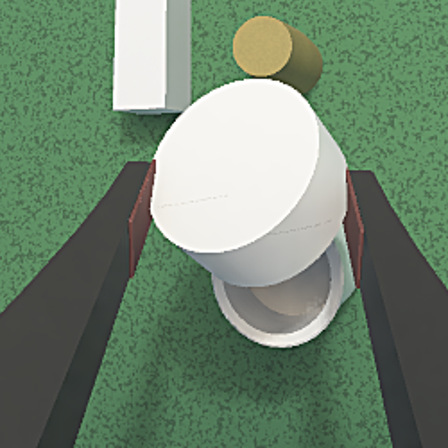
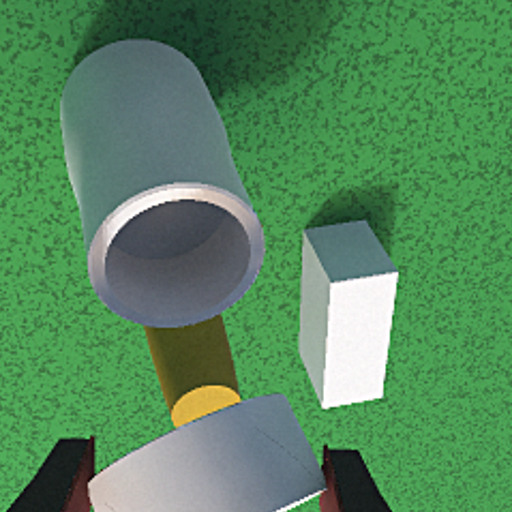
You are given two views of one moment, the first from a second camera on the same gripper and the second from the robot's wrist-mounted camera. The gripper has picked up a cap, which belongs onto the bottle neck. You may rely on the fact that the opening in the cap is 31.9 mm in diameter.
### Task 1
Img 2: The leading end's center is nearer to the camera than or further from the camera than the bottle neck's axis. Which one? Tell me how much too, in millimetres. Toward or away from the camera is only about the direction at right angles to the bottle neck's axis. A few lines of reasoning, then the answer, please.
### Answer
Img 2: leading end at (187, 441), bottle neck at (178, 261)
Img 1: leading end at (266, 197), bottle neck at (275, 274)
Let g be the gap along the axis, d the offset away from img 2's camera, and s the offset to the right in img 2
s ≈ -6.0 mm
In img 2 it looks 28.3 mm out along the axis: 0.62 g + 0.78 d + 0.03 s = 28.3
In img 1 it looks -12.1 mm across the axis (down is positive): -0.85 d - 0.52 s = -12.1
Solving: g = 23.4 mm, d = 17.9 mm
So: further, 17.9 mm
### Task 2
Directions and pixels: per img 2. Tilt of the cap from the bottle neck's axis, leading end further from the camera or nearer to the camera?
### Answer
nearer
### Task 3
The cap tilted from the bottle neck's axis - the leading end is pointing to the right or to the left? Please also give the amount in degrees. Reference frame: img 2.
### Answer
left, 10°
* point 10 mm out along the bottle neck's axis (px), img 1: (265, 282)
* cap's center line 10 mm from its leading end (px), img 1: (244, 173)
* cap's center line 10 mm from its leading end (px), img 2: (212, 500)
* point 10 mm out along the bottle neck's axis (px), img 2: (189, 298)
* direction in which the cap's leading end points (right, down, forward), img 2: [-0.41, -0.85, 0.33]
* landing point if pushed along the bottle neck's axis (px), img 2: (164, 343)
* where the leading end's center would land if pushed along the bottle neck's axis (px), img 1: (289, 190)
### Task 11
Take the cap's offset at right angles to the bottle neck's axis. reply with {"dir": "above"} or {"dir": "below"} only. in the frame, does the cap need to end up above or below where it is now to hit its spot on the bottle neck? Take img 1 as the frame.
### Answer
{"dir": "below"}
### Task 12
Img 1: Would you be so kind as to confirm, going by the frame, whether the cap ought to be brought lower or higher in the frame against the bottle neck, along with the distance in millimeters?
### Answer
Lower, 18.4 mm
